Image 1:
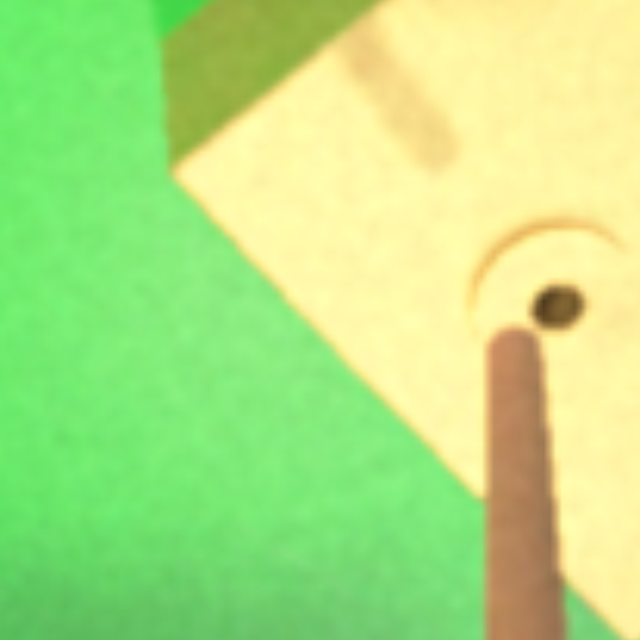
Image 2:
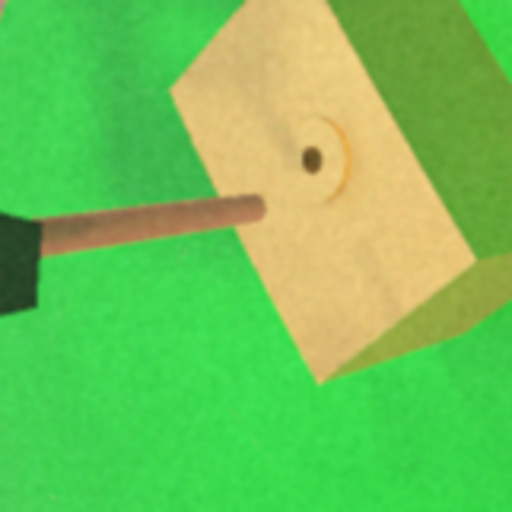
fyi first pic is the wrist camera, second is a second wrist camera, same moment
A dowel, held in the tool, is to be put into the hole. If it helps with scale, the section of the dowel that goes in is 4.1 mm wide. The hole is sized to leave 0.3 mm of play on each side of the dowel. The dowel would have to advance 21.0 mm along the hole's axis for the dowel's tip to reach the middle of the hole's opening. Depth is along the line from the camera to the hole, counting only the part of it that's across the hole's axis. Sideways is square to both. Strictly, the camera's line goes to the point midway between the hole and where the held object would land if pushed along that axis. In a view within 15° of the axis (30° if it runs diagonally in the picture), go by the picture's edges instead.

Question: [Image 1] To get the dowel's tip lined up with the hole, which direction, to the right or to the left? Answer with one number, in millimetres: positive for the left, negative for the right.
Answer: -4.3
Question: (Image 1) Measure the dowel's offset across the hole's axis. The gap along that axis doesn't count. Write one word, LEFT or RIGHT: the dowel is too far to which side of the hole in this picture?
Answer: LEFT
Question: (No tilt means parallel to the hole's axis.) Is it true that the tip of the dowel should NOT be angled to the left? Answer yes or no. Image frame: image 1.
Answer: no
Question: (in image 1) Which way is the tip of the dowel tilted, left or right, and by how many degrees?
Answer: Right, 9 degrees
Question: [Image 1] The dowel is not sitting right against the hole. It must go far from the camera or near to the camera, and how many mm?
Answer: Far from the camera, by 8.6 mm.
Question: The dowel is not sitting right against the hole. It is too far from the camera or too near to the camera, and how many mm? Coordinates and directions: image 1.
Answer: Too near to the camera, by 8.6 mm.
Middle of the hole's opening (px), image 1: x=557, y=307
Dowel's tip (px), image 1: x=514, y=349
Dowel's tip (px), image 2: x=255, y=207
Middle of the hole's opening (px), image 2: x=312, y=160
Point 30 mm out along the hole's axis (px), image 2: x=172, y=167
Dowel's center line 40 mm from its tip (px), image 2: x=49, y=236
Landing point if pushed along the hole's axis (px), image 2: x=348, y=198
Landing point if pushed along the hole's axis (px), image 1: x=461, y=253
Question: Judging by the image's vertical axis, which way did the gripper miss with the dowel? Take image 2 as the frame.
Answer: Down
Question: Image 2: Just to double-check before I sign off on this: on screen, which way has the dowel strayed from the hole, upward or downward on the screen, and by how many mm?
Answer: Downward, 6.5 mm
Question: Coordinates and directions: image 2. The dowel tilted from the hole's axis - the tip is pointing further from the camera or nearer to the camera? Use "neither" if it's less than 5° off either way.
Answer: Further
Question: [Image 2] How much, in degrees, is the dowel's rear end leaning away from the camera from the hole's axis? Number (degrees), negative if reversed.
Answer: -10
